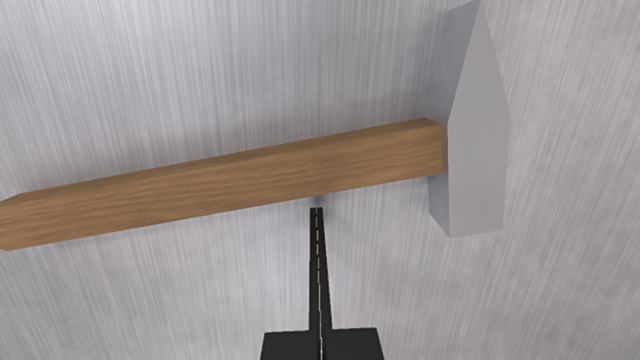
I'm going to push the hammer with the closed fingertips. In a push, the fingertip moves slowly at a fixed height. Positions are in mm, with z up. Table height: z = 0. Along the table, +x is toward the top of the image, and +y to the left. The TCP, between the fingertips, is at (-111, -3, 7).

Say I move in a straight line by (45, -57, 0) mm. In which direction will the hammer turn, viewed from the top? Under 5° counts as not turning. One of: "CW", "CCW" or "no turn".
CW

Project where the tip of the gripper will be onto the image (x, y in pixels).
(433, 142)

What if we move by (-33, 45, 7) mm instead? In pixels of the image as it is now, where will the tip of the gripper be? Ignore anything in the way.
(235, 284)

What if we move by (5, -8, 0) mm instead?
(331, 215)
